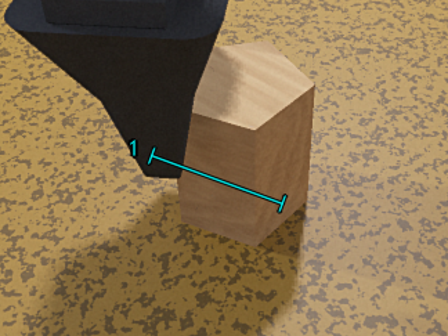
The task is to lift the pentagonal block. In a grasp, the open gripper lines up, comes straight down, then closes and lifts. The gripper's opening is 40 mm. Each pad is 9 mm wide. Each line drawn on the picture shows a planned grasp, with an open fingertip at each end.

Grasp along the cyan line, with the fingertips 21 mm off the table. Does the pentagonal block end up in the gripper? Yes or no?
Yes
